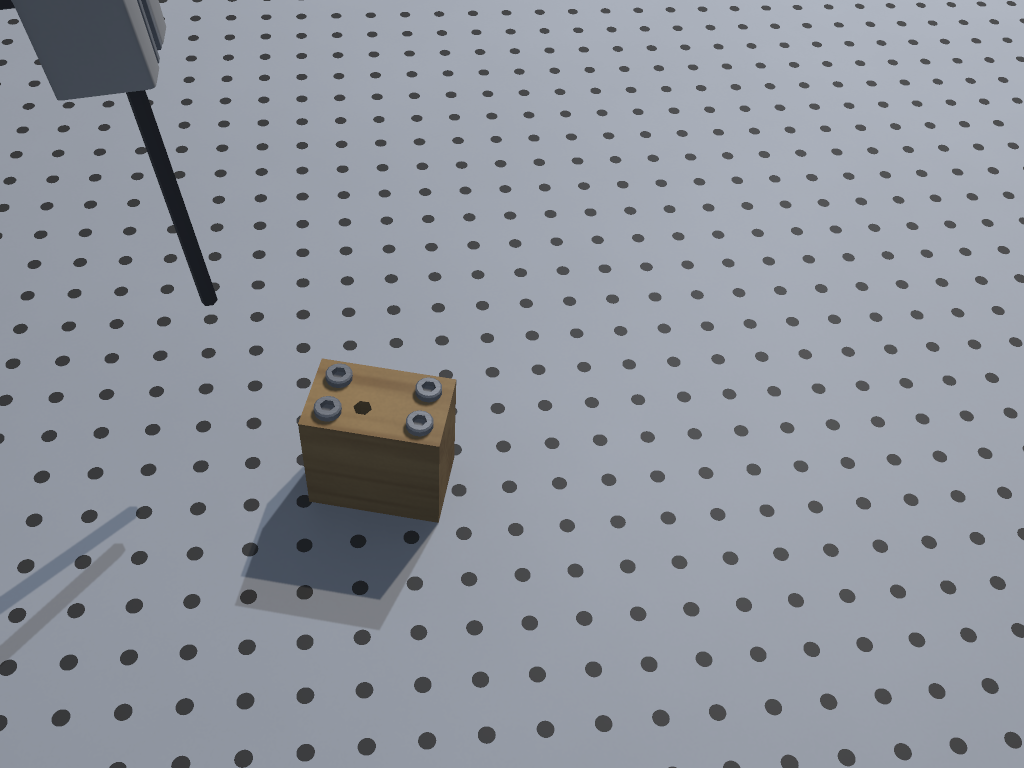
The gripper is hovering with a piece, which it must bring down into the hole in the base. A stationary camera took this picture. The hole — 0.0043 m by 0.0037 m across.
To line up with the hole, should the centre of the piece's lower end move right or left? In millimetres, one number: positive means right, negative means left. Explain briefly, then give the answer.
Tip at (209, 301), hole at (362, 407)
Gap along the axis ≈ 12.4 mm
Pushed straight in, it lands at (217, 338)
Its miss has a component of 133.0 px left
Scale that way ≈ 4.42 px/mm
Offset = 133.0 / 4.42 = 30.1 mm
=> 30.1
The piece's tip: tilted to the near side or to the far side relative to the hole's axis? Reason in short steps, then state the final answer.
Tip at (209, 301)
50 mm back along its center line: (142, 112)
If it were straight, that would be at (171, 119)
The difference has a component of 12.1 px to the far side
At about 3.1 px/mm, that's 12.1 / 3.1 = 3.9 mm
Its rear end leans asin(3.9 / 50) = 4° that way, so its tip points to the near side
=> Near side
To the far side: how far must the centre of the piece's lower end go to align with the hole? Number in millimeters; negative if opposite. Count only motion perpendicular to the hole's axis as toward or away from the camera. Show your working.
Tip at (209, 301), hole at (362, 407)
Gap along the axis ≈ 12.4 mm
Pushed straight in, it lands at (217, 338)
Its miss has a component of 88.5 px to the far side
Scale that way ≈ 3.25 px/mm
Offset = 88.5 / 3.25 = 27.2 mm
=> -27.2
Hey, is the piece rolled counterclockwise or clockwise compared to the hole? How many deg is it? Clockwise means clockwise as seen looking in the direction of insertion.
16 degrees counterclockwise
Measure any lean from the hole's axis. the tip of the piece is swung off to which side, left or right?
right
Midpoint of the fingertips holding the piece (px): (113, 61)
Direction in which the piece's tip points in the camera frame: [0.06, 0.68, 0.73]
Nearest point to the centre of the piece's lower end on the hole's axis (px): (359, 371)
